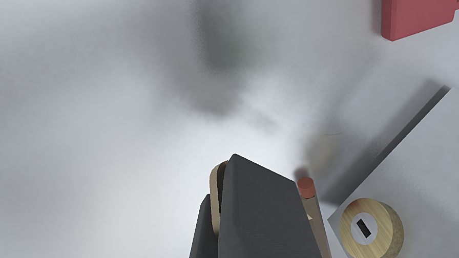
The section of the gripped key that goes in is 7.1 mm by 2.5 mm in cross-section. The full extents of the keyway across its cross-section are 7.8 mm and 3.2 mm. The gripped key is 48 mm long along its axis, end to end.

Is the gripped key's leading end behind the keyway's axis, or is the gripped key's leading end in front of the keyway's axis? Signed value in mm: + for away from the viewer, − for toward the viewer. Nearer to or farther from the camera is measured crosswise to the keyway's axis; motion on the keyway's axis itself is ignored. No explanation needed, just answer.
-1
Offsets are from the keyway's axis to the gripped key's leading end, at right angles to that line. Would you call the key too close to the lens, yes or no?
Yes
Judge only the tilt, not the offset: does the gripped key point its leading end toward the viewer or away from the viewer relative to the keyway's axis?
Away
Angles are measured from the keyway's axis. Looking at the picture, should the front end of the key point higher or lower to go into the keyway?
lower
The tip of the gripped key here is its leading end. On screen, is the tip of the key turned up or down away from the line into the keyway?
up
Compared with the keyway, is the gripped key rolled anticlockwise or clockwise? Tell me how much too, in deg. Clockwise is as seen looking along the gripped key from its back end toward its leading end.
Clockwise, 24.2 degrees
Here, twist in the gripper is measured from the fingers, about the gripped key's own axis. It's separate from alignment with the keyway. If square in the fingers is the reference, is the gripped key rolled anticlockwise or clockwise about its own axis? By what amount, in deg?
Clockwise, 24.8 degrees
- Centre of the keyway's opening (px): (363, 228)
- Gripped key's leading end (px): (315, 212)
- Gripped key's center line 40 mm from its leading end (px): (236, 202)
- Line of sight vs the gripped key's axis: 33.6 degrees
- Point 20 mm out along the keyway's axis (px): (328, 218)
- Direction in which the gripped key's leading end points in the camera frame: [0.77, 0.25, 0.59]
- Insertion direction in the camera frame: [0.88, 0.33, 0.35]
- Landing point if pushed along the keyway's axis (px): (366, 226)
